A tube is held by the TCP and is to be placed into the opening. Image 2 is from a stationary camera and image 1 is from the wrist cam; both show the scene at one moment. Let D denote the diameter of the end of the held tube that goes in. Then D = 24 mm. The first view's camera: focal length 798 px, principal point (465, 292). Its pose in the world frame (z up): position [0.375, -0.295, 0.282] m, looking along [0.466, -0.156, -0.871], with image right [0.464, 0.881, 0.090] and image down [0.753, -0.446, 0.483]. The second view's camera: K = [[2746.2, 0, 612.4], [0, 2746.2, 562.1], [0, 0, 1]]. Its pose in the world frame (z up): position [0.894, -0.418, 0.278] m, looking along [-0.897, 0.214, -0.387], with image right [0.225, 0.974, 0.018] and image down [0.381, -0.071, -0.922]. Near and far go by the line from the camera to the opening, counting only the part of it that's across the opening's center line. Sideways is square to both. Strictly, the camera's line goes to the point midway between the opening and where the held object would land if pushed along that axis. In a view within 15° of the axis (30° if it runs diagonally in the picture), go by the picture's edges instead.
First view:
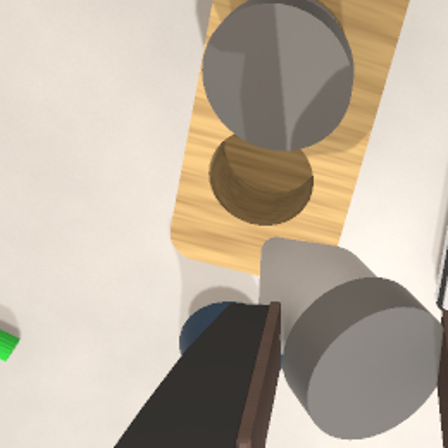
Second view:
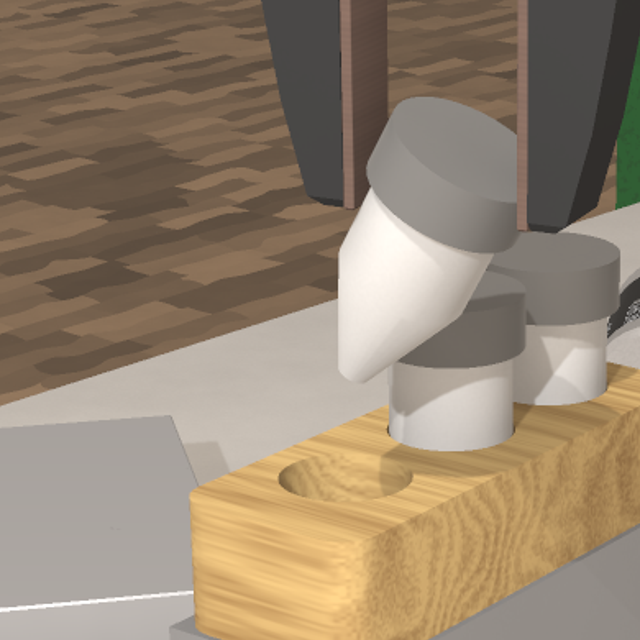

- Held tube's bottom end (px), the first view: (273, 249)
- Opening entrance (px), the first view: (261, 178)
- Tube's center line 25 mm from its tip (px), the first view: (321, 305)
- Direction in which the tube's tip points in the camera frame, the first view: [-0.55, -0.49, 0.67]
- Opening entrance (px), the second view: (345, 477)
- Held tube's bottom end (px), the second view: (353, 372)
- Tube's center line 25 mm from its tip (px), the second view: (410, 264)
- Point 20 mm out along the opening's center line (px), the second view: (343, 374)
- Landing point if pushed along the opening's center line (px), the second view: (355, 494)
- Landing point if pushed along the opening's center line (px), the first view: (285, 208)

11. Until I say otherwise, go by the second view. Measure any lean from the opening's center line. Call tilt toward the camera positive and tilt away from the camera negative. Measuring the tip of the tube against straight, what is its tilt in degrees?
-17°

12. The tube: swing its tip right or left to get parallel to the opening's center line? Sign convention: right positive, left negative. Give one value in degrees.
24

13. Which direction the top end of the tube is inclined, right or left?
It is inclined to the right.

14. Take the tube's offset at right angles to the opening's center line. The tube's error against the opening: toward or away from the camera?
Toward

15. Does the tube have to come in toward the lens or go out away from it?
out

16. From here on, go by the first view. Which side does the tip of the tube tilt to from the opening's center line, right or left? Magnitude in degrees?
28 deg left
